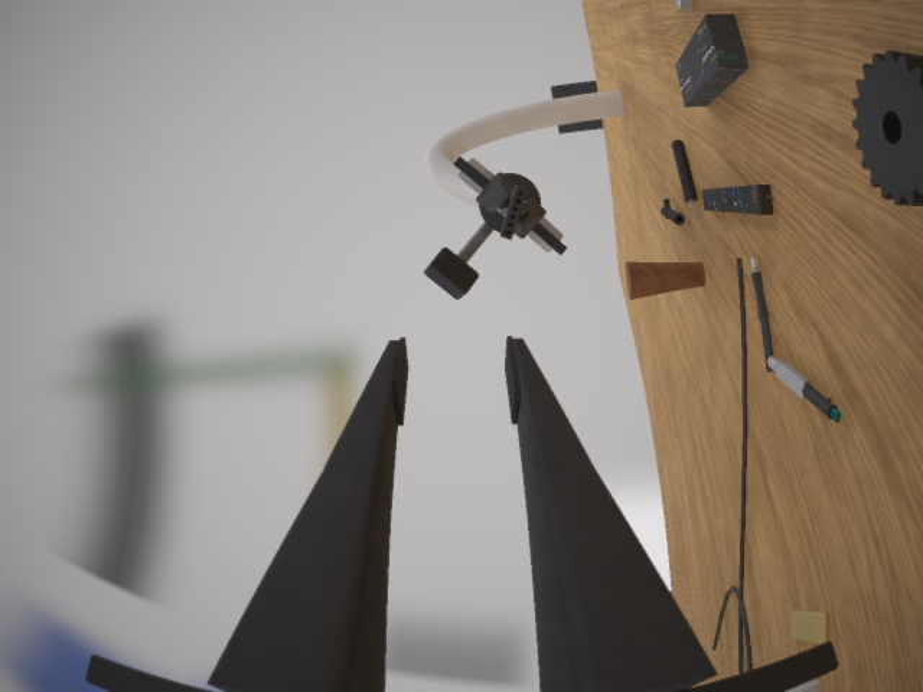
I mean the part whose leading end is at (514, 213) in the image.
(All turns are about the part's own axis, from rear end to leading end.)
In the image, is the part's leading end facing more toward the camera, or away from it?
toward

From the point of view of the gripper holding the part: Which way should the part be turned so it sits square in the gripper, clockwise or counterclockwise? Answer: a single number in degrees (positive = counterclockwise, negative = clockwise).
23
